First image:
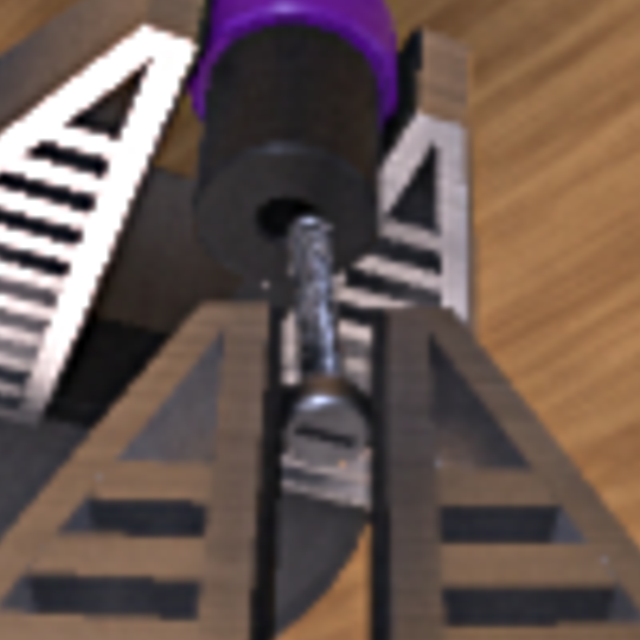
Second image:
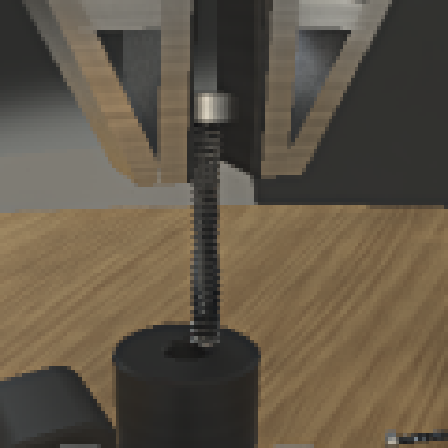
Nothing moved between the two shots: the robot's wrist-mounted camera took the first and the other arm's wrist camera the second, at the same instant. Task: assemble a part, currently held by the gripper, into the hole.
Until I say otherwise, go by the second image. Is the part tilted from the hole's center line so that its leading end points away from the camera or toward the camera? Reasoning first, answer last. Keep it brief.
If it were straight, the part would be seen about 66° from end-on
It's seen about 77° from end-on
Its back end leans 77 - 66 = 11° away from the camera, so its leading end points toward the camera
Answer: toward
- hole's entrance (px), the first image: [286, 221]
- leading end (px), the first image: [310, 233]
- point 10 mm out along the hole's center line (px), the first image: [281, 318]
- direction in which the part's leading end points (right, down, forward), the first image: [-0.05, -0.54, 0.84]
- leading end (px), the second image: [206, 342]
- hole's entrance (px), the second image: [186, 349]
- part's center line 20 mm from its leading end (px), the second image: [205, 132]
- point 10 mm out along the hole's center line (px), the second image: [186, 250]
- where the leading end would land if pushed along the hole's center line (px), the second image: [205, 348]
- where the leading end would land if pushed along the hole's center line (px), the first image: [310, 227]
